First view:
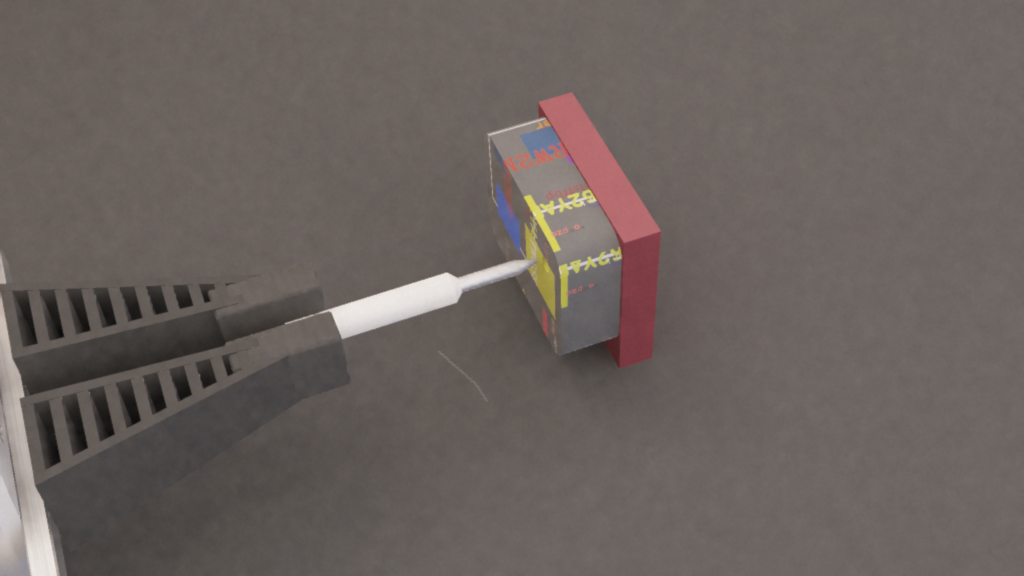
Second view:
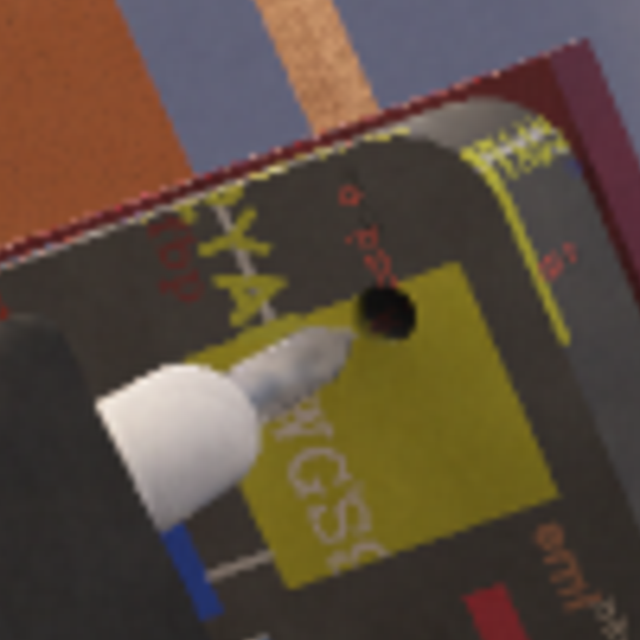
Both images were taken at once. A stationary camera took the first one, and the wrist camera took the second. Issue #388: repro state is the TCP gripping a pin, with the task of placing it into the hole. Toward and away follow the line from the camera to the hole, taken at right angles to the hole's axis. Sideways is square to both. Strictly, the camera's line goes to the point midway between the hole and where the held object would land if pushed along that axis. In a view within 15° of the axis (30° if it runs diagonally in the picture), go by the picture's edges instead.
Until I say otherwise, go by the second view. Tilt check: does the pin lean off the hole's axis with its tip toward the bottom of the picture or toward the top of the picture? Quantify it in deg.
0°
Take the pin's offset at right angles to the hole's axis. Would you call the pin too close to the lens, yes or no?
No
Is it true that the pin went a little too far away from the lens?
Yes
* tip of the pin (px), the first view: (538, 260)
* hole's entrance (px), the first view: (545, 264)
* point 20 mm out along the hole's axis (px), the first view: (473, 287)
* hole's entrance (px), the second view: (385, 314)
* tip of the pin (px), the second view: (350, 334)
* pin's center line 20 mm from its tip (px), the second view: (221, 412)
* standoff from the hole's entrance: 1.1 mm
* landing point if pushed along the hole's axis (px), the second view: (356, 330)
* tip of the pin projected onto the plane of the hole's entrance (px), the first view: (542, 259)
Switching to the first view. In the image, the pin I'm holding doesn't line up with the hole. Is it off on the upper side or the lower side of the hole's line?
upper
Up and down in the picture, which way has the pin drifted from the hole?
Up
